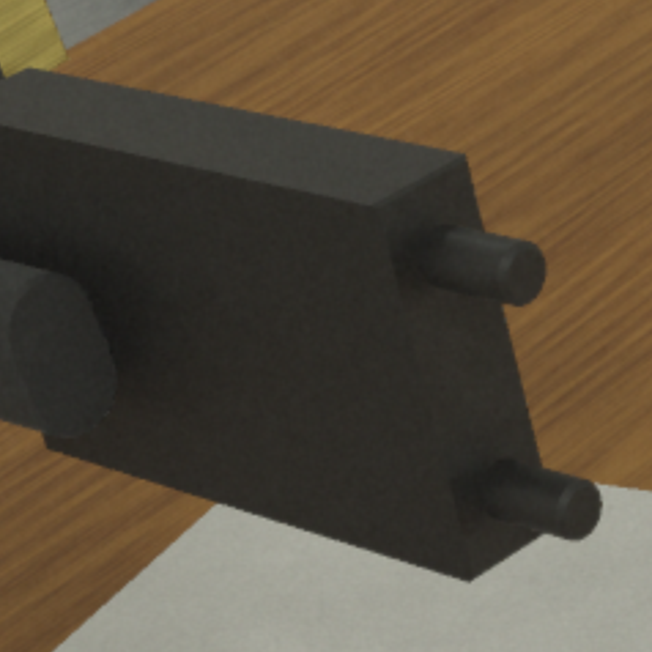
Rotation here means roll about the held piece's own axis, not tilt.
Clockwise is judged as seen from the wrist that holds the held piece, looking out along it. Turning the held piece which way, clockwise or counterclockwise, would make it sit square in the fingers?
Clockwise
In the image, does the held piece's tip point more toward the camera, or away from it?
Toward
